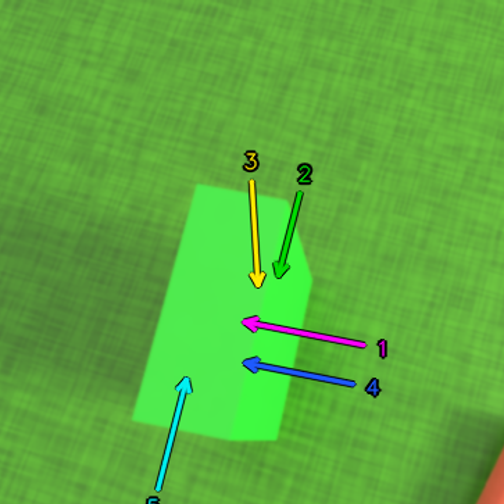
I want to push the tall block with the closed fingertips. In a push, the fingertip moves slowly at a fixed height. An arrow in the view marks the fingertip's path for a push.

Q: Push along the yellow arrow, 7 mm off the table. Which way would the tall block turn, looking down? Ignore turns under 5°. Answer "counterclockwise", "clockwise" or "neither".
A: neither
